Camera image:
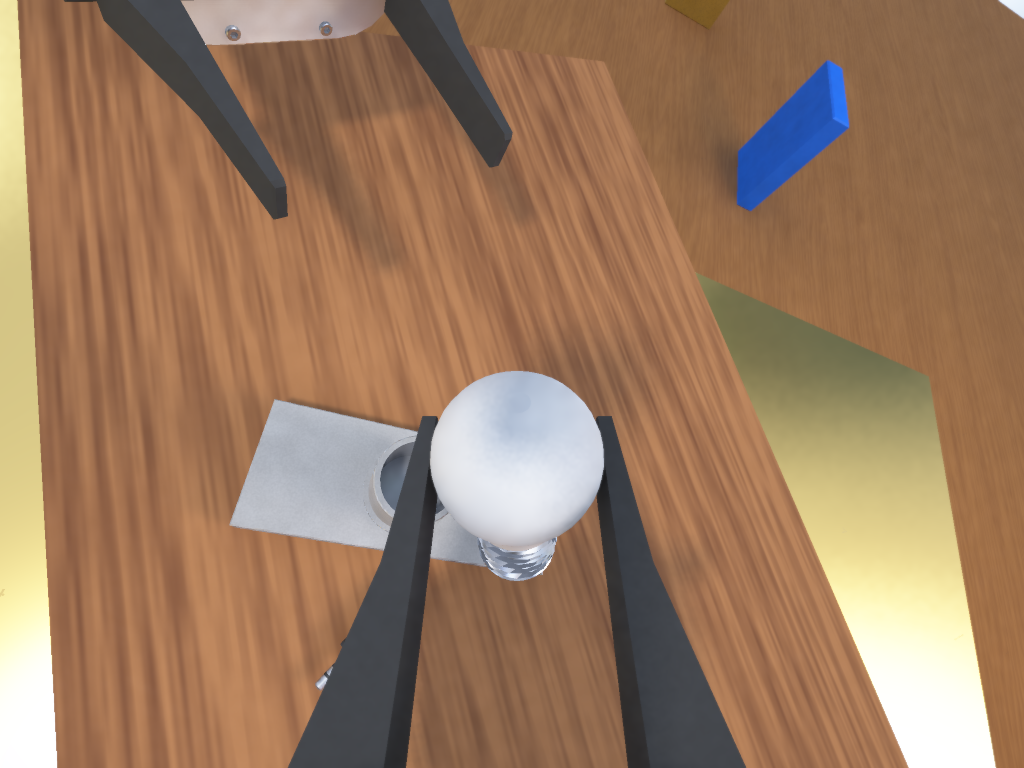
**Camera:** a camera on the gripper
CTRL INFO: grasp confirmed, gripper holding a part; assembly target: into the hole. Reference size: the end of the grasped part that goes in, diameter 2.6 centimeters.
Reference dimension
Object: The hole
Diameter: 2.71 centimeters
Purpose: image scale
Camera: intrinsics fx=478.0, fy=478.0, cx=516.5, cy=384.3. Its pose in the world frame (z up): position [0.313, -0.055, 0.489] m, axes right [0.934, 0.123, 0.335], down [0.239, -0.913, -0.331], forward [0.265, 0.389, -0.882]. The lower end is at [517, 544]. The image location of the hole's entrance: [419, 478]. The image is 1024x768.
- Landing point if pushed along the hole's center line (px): [505, 545]
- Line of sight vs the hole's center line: 12 deg
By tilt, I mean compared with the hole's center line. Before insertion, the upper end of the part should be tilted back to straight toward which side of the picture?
Right
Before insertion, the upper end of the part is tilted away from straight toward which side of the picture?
Left
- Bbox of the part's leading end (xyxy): [482, 512, 551, 580]
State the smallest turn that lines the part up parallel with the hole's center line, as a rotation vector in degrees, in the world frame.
[19, 21, 0]
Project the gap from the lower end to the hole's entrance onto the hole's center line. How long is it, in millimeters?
Hard to tell from nearly end-on: about 4 to 22 mm. A side view would help.
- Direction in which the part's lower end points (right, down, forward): [0.00, 0.66, 0.75]
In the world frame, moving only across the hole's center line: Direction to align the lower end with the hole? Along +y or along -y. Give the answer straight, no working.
+y
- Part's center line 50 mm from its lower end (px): [517, 464]
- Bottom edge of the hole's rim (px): [416, 518]
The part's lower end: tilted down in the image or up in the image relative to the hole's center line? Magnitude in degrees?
Down, 21 deg
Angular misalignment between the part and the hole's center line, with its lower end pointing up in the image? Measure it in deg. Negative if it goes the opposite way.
-21
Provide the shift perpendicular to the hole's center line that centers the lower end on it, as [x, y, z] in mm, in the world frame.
[-34.8, 17.7, 0.0]
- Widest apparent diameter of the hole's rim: 78 px
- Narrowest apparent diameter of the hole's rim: 76 px
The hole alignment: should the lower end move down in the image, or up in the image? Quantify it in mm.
Up, 22.1 mm
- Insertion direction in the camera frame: [-0.34, 0.33, 0.88]
